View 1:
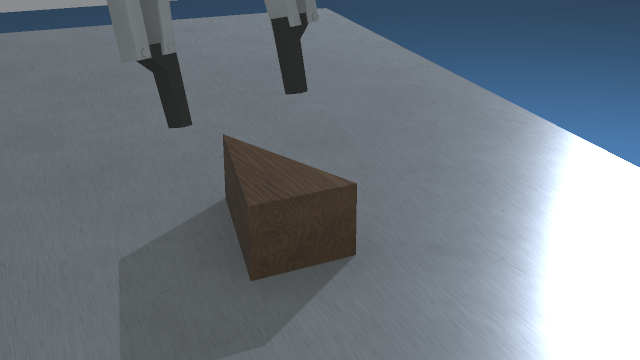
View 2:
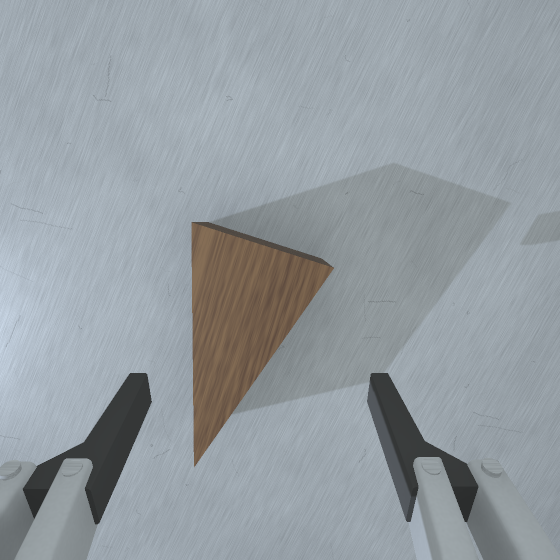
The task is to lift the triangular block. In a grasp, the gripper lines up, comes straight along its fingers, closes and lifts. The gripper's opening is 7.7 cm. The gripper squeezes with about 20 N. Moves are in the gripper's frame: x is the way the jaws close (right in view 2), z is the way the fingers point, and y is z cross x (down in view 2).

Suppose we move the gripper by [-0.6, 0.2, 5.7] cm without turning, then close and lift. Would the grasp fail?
No

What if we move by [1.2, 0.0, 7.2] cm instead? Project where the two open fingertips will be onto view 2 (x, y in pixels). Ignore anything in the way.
[213, 297] and [359, 297]

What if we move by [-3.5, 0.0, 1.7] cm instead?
[72, 360] and [270, 360]

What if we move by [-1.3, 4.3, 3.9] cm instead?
[159, 404] and [316, 404]

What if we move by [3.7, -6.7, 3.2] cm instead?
[257, 179] and [470, 181]
